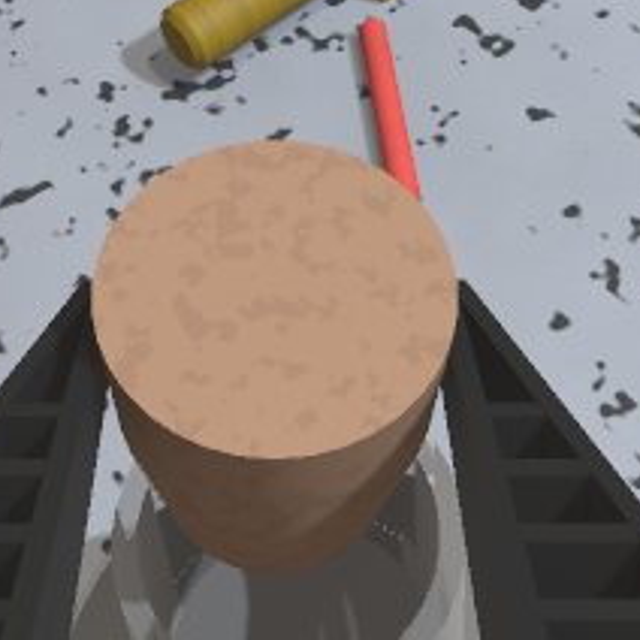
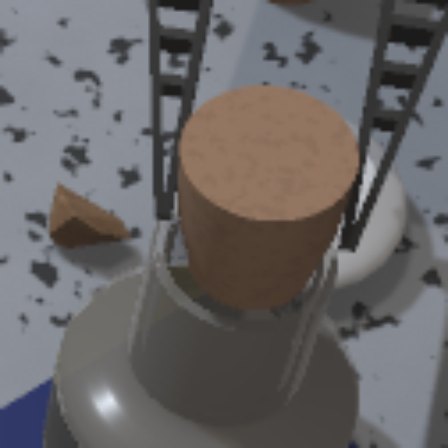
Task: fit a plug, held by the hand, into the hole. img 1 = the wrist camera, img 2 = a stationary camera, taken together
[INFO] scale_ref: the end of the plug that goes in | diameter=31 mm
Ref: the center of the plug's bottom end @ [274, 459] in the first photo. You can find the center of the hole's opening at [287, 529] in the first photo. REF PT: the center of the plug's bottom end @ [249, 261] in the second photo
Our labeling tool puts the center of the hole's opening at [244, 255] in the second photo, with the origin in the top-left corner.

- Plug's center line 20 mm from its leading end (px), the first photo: [274, 359]
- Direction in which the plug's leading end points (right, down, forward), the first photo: [0.00, 0.72, 0.70]
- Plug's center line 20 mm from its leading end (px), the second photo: [261, 195]
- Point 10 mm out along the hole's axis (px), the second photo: [253, 225]
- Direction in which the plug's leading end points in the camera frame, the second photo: [0.04, 0.57, 0.82]
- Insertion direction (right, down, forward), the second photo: [-0.03, 0.55, 0.84]
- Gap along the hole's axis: 5.3 mm
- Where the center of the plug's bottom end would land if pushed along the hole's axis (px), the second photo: [245, 277]
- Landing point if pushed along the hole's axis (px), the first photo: [278, 483]

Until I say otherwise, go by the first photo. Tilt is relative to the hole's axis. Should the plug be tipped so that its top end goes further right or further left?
left

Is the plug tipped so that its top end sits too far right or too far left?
right

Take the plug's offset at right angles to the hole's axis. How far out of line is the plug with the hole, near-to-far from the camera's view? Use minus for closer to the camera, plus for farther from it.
+5.2 mm

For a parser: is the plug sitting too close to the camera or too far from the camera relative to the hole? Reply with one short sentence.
It is too far from the camera.
